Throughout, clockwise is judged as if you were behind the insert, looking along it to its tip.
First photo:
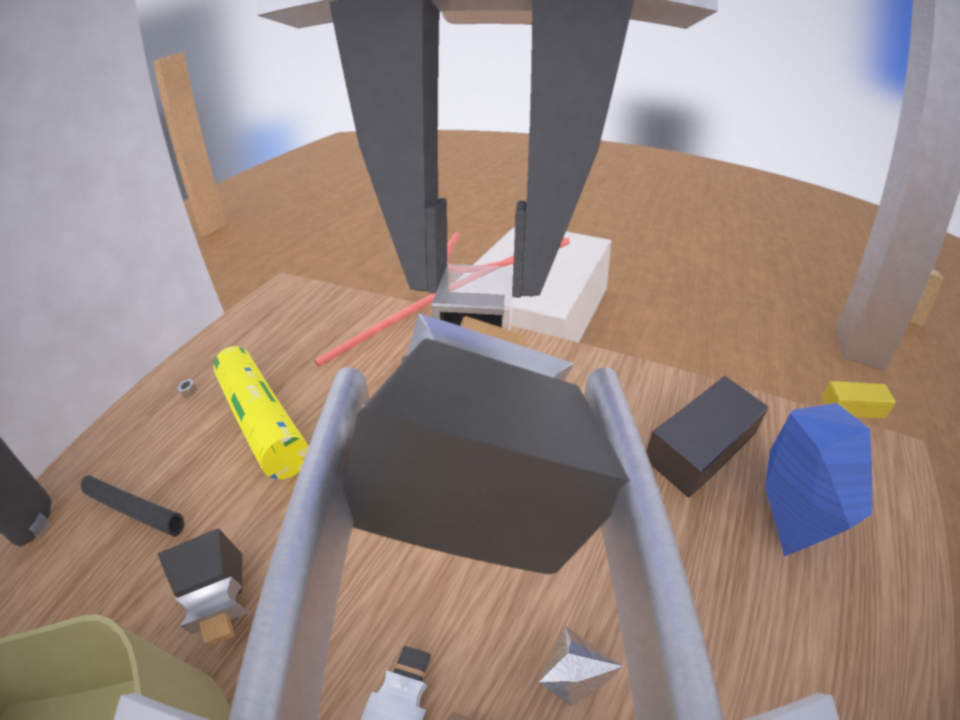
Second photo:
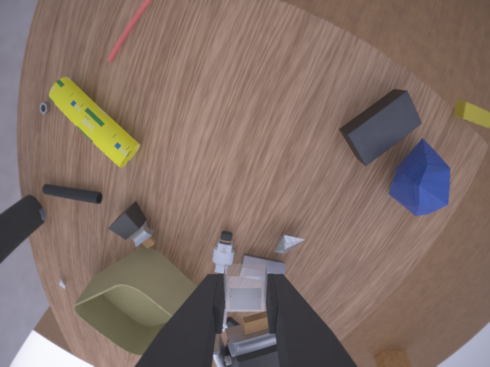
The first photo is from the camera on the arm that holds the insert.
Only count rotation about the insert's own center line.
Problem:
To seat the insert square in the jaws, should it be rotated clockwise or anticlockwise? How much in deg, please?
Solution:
18 degrees anticlockwise
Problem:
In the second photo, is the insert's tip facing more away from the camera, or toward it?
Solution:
Toward
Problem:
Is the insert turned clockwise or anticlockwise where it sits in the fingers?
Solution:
Clockwise
